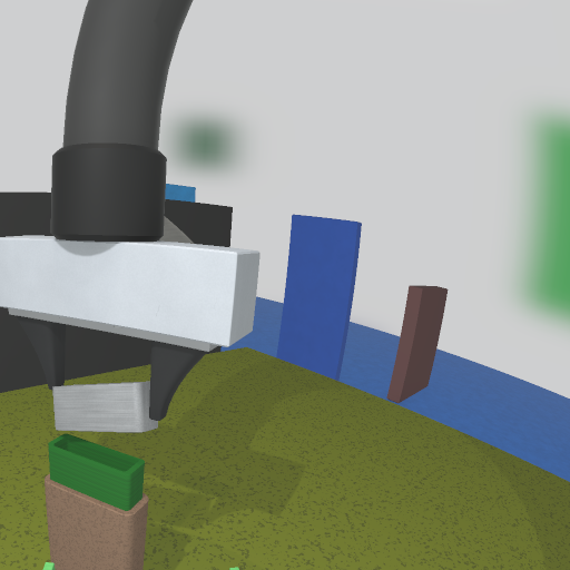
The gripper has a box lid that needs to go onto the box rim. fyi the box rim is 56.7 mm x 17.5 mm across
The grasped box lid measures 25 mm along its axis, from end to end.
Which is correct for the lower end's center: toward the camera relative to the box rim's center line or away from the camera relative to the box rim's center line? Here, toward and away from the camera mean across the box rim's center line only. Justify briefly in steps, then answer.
Lower end at (104, 429), box rim at (94, 452)
Gap along the axis ≈ 11.2 mm
Pushed straight on, it lands at (104, 446)
Its miss has a component of 6.2 px away from the camera
Scale that way ≈ 0.87 px/mm
Offset = 6.2 / 0.87 = 7.1 mm
Final answer: Away

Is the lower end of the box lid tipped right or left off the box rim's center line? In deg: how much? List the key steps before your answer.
Lower end at (104, 429)
20 mm back along its center line: (102, 393)
If it were straight, that would be at (105, 396)
The difference has a component of 2.7 px left
At about 1.81 px/mm, that's 2.7 / 1.81 = 1.5 mm
Its tail end leans asin(1.5 / 20) = 4° that way, so its lower end points right
Final answer: Right, 4°

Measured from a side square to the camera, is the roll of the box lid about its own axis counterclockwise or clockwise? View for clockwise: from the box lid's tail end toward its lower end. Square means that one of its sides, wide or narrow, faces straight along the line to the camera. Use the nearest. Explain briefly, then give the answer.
Across its lower end, its midline runs from (64, 427) to (151, 429)
Square to the camera, that would run from (51, 432) to (157, 425)
So it's rolled about 35° clockwise
Final answer: Clockwise

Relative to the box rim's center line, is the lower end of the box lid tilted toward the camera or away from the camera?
Toward
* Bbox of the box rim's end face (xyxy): [46, 432, 146, 475]
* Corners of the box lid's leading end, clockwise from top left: (52, 430), (74, 425), (161, 427), (141, 432)
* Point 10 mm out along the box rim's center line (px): (94, 436)
